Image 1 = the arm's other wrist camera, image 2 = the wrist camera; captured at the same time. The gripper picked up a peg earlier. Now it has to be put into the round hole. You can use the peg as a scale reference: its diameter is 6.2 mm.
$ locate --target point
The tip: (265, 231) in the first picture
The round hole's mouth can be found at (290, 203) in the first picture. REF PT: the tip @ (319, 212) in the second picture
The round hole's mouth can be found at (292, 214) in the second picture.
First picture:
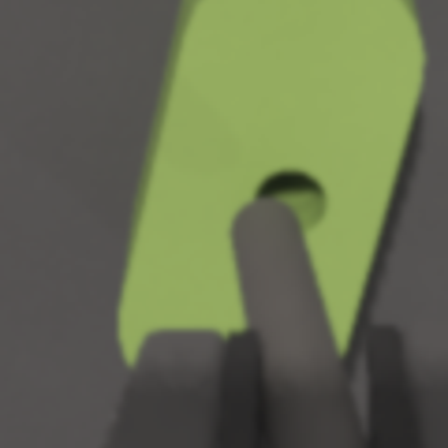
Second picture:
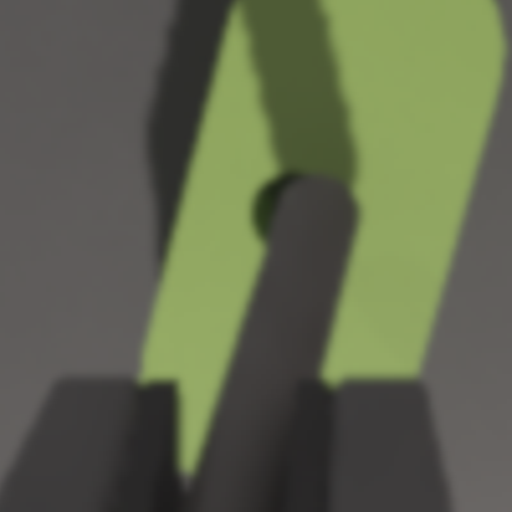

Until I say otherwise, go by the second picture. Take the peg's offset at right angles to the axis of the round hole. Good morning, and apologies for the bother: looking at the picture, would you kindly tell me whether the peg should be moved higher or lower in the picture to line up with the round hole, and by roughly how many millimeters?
Lower, by 0.8 mm

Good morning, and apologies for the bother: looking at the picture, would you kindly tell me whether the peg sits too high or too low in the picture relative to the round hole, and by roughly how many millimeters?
Too high, by 0.8 mm

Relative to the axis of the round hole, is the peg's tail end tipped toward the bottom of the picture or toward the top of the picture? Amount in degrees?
Down, 11°

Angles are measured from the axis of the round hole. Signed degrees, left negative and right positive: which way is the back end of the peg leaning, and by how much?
-4°
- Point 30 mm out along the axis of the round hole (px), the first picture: (292, 377)
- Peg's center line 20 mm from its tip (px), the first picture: (281, 298)
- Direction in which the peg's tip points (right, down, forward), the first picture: [-0.04, -0.20, 0.98]
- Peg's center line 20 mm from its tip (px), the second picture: (290, 316)
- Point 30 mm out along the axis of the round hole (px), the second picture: (274, 289)
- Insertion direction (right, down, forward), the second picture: [0.00, -0.23, 0.97]
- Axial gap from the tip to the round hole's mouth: 3.8 mm
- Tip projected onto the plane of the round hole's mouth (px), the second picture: (321, 204)
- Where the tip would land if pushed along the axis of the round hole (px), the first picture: (265, 211)

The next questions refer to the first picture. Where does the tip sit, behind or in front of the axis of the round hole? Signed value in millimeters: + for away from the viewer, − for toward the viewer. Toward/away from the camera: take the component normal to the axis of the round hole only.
0.9

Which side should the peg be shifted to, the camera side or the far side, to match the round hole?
The camera side, 0.9 mm.
